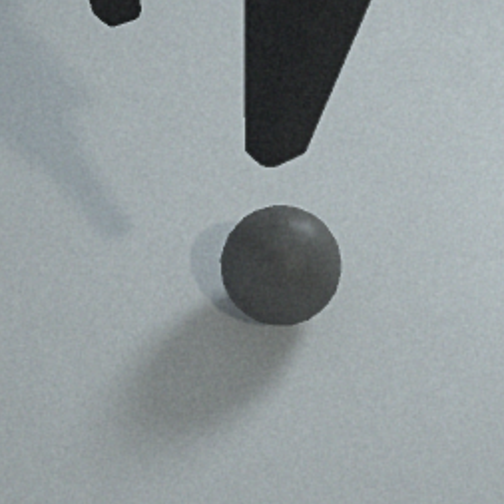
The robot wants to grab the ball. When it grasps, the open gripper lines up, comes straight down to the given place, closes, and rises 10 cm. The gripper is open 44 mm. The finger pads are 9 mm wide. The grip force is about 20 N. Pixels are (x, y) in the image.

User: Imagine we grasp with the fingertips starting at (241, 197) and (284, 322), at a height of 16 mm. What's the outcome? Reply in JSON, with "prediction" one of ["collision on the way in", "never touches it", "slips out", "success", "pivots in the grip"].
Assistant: {"prediction": "success"}
